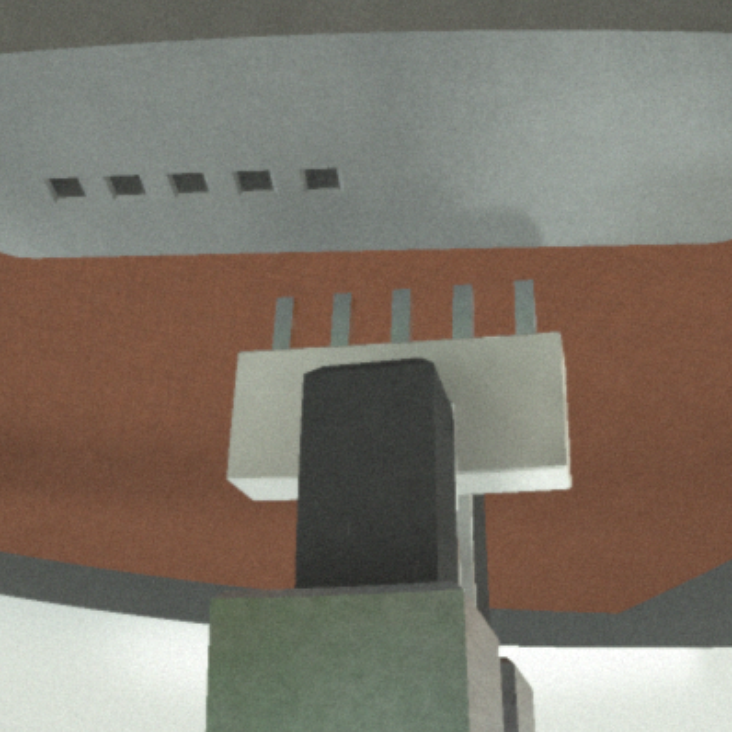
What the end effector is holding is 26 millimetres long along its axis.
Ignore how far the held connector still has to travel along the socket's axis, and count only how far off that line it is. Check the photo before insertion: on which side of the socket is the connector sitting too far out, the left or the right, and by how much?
The right, 28 mm

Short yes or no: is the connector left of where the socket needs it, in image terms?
No

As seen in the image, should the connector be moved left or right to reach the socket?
Left

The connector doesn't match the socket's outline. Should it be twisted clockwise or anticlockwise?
clockwise

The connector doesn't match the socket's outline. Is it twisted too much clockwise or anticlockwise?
anticlockwise

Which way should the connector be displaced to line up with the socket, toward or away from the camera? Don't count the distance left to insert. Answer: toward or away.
toward

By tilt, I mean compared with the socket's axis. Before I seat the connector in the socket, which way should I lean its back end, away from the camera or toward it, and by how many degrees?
Toward the camera, by 4 degrees.

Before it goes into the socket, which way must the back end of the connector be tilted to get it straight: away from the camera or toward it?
The back end must be tilted 4° toward the camera.
